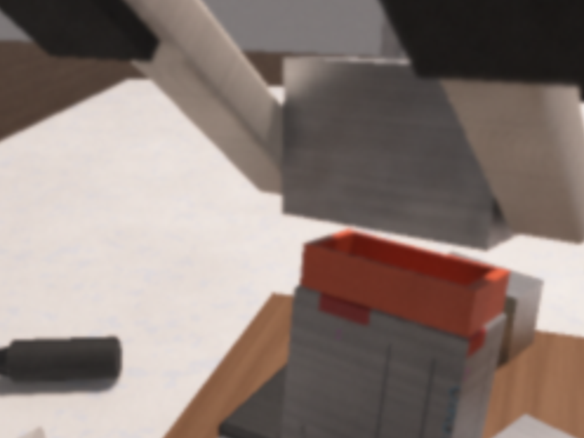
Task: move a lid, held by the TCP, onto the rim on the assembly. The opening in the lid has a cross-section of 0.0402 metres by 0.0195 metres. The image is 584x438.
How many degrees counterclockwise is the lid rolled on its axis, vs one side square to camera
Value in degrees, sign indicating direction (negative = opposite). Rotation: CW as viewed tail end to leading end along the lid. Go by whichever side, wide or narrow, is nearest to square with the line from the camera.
-26.9

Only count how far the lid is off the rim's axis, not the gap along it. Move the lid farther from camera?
Yes

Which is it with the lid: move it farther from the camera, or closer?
Move it farther from the camera, 7.5 mm.
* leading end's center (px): [404, 221]
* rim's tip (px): [405, 256]
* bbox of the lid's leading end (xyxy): [280, 198, 532, 252]
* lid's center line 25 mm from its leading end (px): [414, 86]
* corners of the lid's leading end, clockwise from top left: [280, 214], [340, 198], [532, 229], [487, 252]
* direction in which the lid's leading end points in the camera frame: [-0.03, 0.94, 0.34]
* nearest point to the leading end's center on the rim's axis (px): [411, 213]
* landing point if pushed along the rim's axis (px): [398, 266]
